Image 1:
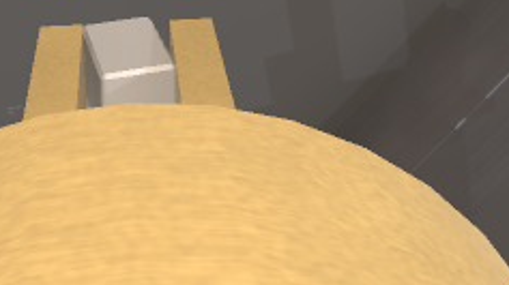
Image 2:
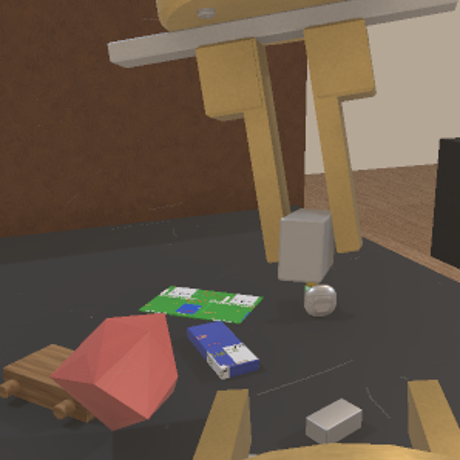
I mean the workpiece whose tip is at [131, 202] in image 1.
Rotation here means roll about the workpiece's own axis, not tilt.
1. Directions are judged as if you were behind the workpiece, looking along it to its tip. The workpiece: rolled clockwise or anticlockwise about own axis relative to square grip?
Anticlockwise
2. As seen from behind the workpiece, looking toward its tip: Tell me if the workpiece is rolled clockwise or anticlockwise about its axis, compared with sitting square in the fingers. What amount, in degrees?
Anticlockwise, 12°
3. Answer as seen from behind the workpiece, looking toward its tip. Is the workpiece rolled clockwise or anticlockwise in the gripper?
Anticlockwise
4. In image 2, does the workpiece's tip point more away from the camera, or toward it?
Toward
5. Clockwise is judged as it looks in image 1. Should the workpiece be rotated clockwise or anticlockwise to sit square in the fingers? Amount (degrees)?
Clockwise, 12°
